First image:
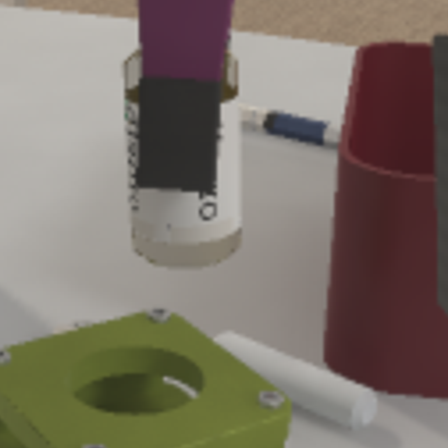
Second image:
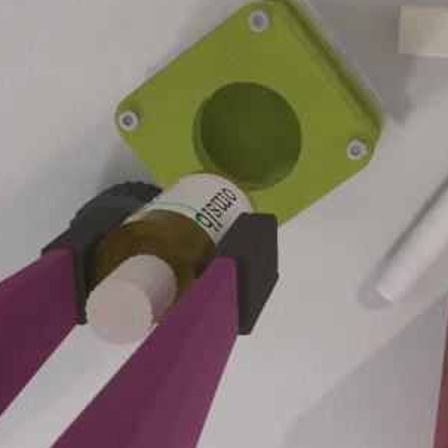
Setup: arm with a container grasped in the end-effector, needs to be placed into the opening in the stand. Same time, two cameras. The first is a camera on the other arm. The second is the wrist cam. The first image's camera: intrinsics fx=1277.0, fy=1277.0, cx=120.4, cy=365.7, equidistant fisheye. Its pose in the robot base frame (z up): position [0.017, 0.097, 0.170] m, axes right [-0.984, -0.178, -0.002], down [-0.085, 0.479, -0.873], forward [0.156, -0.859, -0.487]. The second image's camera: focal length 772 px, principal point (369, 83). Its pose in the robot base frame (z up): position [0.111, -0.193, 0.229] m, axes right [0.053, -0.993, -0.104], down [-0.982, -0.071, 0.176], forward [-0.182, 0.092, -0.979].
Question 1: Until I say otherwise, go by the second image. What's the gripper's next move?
Swing the container's back end 3 deg toward the bottom of the picture, pivoting on its leading end. Shift the container 10.6 mm toward the top of the picture. Then push it straight in.
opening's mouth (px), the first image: (135, 379)
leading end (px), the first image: (186, 251)
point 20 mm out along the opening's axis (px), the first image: (135, 296)
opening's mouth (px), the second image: (246, 137)
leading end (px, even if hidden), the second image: (213, 214)
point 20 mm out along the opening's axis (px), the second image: (225, 157)
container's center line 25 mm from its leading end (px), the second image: (178, 251)
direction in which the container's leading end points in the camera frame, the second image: [0.08, -0.13, 0.99]
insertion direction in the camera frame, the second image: [0.10, -0.18, 0.98]
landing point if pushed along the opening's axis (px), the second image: (247, 175)
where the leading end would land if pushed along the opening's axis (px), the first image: (183, 381)
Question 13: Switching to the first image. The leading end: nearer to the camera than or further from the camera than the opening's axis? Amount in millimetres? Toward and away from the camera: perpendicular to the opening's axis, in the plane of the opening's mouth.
nearer, 0.9 mm
